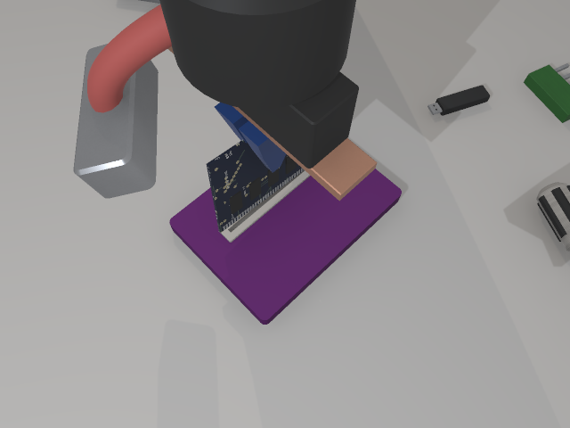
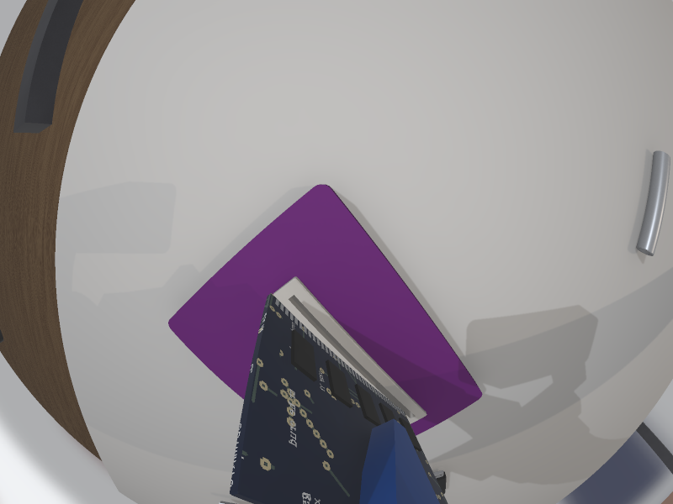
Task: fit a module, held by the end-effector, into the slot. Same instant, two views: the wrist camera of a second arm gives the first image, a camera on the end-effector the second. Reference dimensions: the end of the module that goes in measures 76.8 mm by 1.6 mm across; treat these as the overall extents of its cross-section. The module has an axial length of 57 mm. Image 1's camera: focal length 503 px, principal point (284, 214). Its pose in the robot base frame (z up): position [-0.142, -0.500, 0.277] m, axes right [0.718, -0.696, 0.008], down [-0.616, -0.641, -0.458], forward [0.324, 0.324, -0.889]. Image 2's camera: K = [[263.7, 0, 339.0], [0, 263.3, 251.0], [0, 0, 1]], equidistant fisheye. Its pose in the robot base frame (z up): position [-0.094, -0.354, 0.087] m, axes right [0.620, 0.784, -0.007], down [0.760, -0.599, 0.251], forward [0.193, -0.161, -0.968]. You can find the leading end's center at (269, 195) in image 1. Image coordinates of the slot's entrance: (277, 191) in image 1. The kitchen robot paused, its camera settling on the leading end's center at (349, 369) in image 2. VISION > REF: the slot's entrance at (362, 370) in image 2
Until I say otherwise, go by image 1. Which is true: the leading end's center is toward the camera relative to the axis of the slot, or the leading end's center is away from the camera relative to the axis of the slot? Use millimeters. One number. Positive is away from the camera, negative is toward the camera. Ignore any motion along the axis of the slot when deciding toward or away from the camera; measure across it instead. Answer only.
-5.5
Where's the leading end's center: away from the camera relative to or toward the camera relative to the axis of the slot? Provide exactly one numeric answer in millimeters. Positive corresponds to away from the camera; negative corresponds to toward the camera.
-5.5
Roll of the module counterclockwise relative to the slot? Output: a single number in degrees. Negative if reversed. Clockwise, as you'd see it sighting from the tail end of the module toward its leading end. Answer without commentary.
0
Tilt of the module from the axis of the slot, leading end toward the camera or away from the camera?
Toward
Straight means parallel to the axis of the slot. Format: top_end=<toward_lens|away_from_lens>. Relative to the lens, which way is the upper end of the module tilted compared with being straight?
top_end=away_from_lens
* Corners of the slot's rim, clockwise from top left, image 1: (228, 228), (319, 153), (322, 156), (231, 231)
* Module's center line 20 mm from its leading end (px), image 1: (268, 172)
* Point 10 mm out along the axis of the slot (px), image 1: (277, 182)
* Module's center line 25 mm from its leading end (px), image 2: (365, 424)
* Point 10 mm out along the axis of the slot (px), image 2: (364, 389)
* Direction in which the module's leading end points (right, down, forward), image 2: [-0.15, -0.26, 0.96]
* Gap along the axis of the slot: 5.0 mm
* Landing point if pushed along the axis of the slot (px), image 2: (349, 360)
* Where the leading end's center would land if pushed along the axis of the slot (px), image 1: (269, 199)
